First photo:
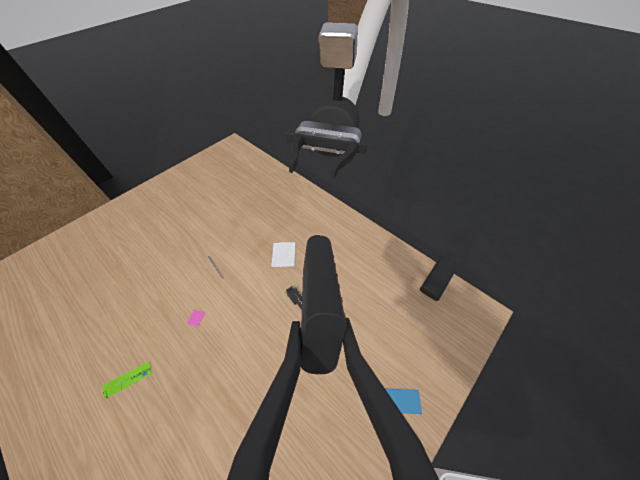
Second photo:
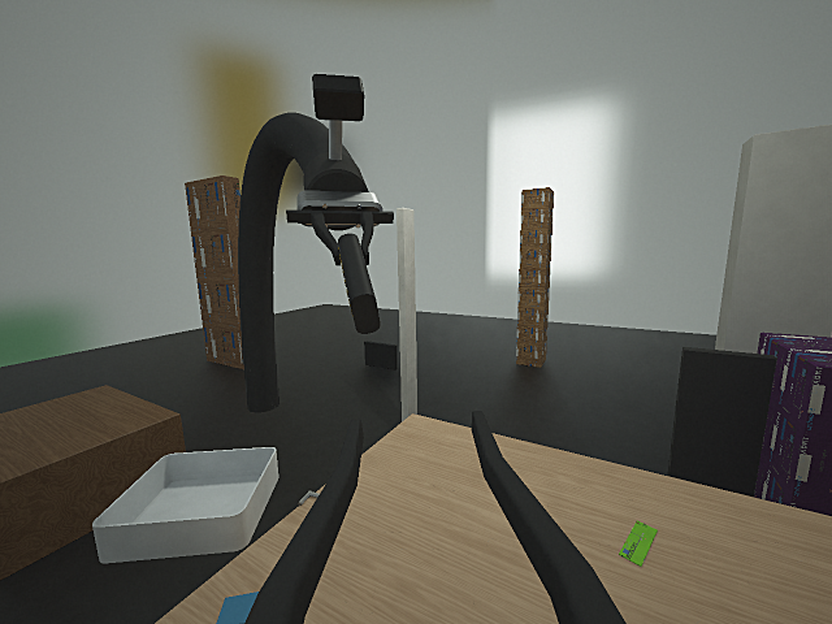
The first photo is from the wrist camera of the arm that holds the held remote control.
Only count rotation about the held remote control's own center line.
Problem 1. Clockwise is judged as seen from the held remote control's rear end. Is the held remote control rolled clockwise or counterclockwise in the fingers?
Clockwise
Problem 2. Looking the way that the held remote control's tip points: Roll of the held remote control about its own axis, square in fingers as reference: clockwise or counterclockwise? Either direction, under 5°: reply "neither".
Clockwise
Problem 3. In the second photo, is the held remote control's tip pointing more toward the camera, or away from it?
Toward
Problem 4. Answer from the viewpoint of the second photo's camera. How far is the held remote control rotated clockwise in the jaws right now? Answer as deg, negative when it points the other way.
-11
